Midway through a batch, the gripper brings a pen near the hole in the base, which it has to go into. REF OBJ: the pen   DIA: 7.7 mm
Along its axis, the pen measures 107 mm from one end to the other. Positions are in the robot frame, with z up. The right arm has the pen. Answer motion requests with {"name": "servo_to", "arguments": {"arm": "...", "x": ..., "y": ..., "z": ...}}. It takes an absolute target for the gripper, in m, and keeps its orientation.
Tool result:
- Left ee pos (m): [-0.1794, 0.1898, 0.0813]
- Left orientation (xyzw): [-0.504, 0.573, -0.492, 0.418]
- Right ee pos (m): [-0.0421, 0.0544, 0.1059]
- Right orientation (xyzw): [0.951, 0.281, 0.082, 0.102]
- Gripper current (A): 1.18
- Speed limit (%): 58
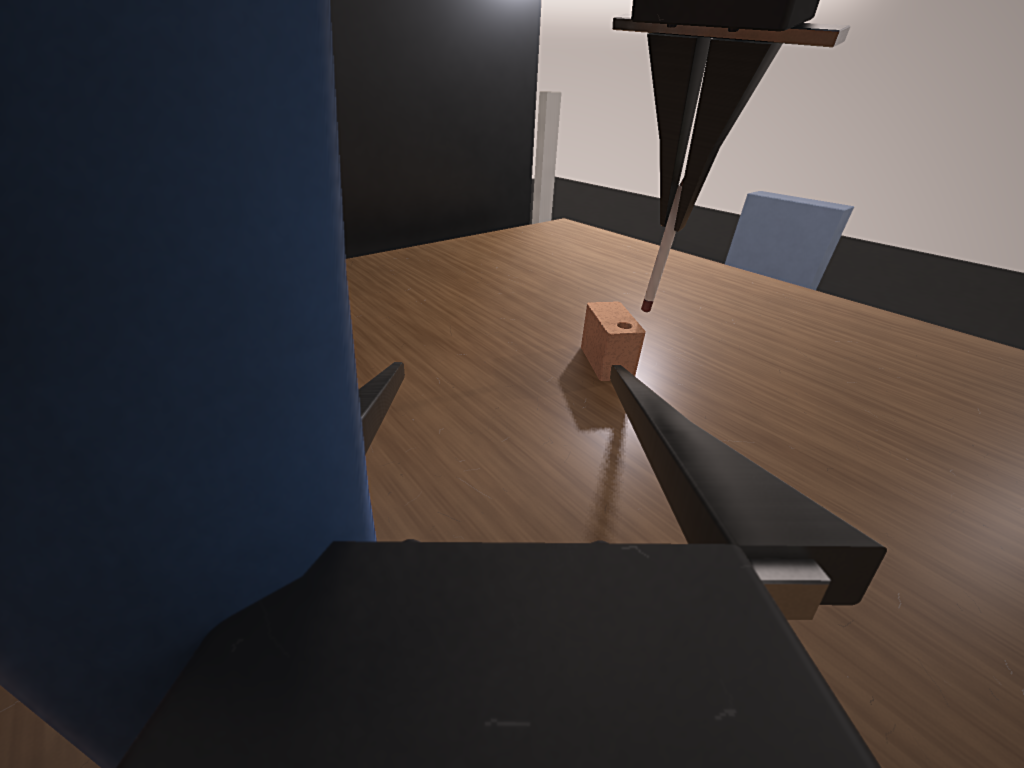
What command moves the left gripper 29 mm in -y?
{"name": "servo_to", "arguments": {"arm": "left", "x": -0.1794, "y": 0.1608, "z": 0.0813}}
